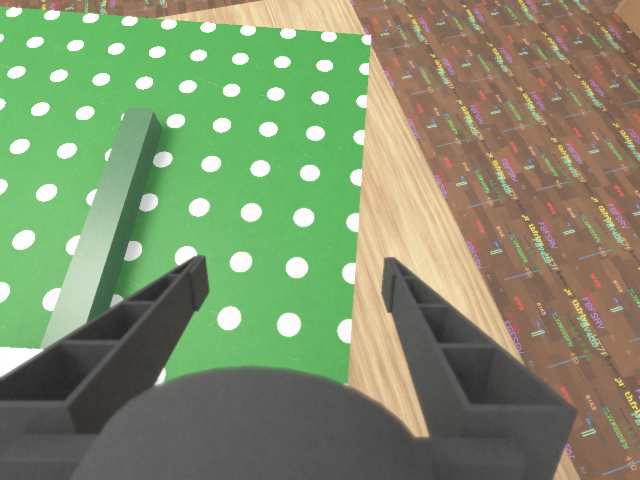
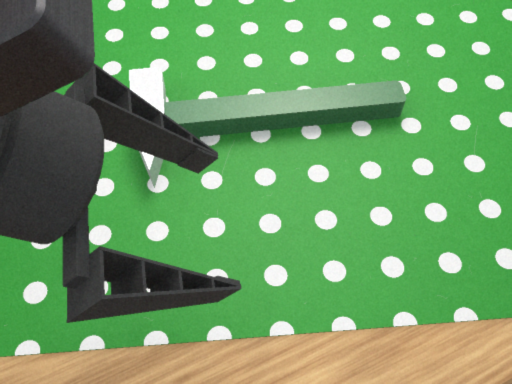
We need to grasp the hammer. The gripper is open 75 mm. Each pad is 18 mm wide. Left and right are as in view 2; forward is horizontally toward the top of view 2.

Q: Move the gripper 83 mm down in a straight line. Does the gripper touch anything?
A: No
